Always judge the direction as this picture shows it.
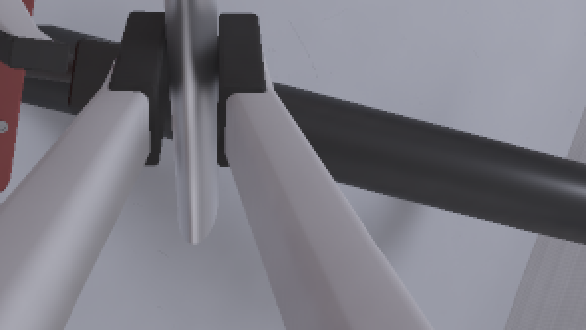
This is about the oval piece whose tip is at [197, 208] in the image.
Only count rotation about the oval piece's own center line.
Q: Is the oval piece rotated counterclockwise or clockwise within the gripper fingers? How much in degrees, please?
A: 6° clockwise
